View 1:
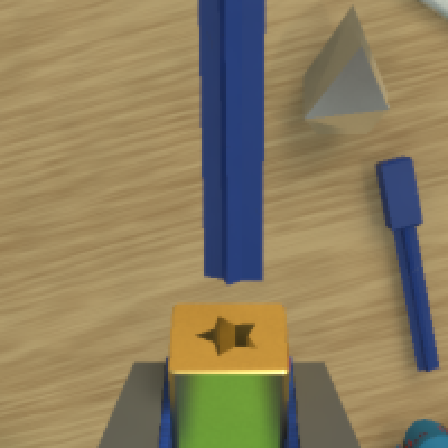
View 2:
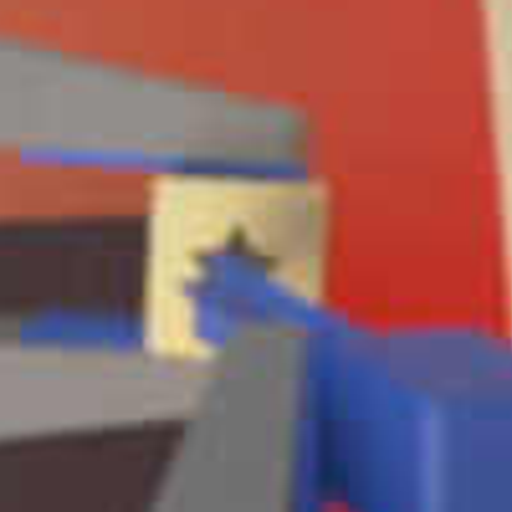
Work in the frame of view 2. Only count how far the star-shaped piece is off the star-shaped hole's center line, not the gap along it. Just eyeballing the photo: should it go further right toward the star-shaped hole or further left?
It should go further right.

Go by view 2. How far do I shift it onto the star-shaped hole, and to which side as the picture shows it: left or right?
1.7 mm to the right

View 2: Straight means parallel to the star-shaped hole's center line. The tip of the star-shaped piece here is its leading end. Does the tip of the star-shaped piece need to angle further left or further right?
Further right

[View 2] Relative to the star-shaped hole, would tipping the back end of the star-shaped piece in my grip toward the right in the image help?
No

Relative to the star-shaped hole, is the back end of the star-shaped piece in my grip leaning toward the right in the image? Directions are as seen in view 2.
Yes

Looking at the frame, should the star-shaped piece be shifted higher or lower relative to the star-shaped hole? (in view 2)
Higher

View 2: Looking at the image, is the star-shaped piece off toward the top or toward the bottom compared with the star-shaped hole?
It's off toward the bottom of the image.
